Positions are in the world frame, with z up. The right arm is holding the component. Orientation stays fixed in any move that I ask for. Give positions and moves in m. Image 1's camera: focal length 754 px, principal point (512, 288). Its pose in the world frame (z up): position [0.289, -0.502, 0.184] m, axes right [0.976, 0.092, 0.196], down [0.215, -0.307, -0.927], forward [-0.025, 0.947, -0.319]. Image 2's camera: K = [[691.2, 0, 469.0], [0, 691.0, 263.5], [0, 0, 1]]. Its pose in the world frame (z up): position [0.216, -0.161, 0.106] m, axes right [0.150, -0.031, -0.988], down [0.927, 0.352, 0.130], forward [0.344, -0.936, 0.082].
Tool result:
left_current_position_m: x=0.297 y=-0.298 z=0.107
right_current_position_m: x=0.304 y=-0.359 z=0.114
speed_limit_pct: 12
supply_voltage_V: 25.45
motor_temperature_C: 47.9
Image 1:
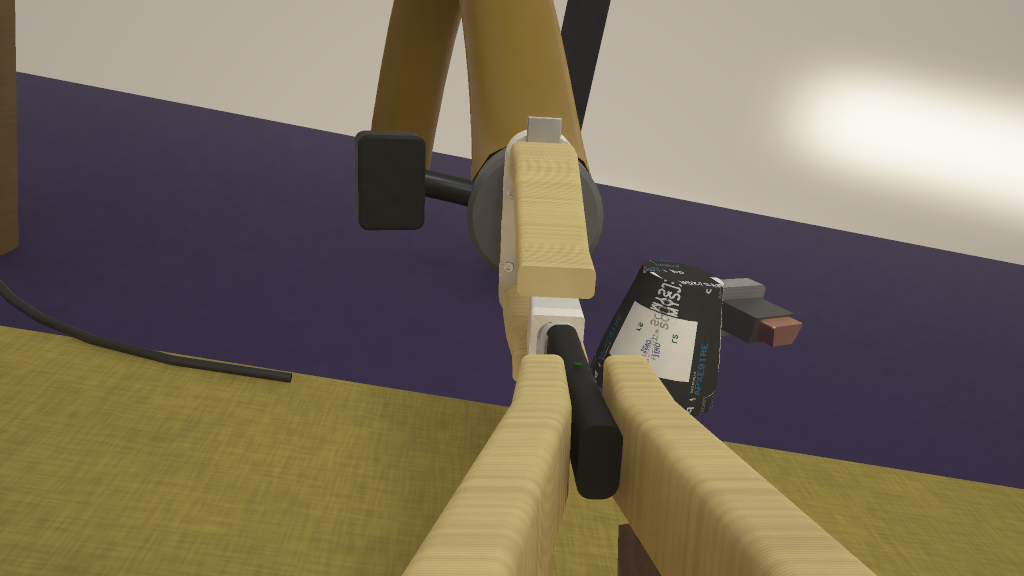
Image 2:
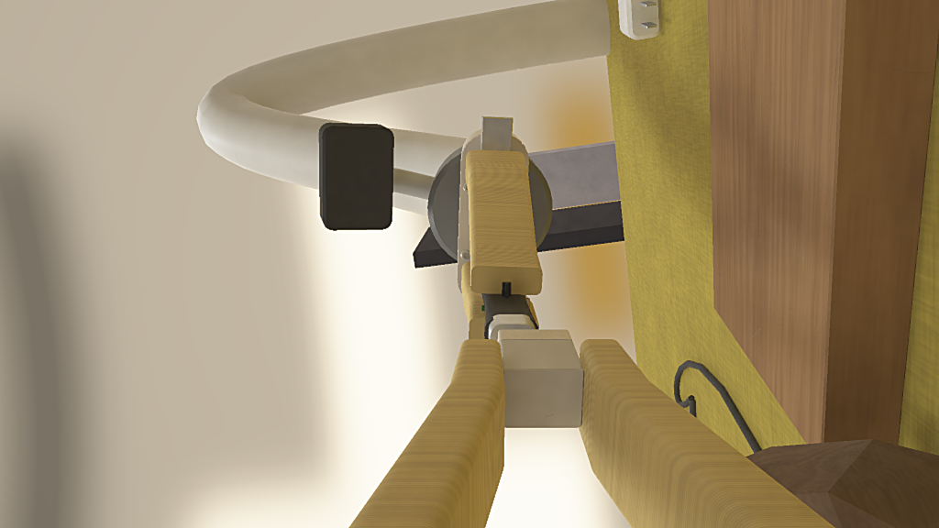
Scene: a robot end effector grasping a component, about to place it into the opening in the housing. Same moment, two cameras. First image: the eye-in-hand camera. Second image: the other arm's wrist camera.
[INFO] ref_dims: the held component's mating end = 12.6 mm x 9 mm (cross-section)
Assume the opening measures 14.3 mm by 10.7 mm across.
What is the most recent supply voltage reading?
25.45 V
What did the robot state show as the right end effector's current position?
x=0.304 y=-0.359 z=0.114
